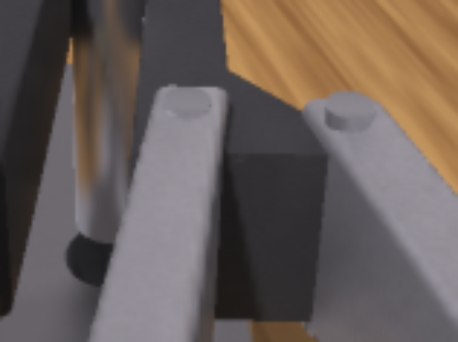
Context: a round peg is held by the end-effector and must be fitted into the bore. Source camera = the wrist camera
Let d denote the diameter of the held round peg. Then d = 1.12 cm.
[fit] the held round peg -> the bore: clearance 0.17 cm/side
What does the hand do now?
Shift the round peg 1.2 mm to the far side. Then guide it straight in.
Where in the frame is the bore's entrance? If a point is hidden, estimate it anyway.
[112, 253]
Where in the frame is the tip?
[113, 217]
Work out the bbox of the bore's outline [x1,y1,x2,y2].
[65, 222, 159, 288]
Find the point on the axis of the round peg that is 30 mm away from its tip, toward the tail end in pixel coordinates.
[113, 49]
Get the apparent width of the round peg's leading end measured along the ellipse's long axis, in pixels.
75 px
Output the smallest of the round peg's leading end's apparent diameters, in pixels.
49 px
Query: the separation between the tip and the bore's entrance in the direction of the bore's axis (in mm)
8.2 mm
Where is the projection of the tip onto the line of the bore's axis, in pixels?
[112, 212]
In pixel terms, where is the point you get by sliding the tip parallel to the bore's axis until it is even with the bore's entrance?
[113, 259]
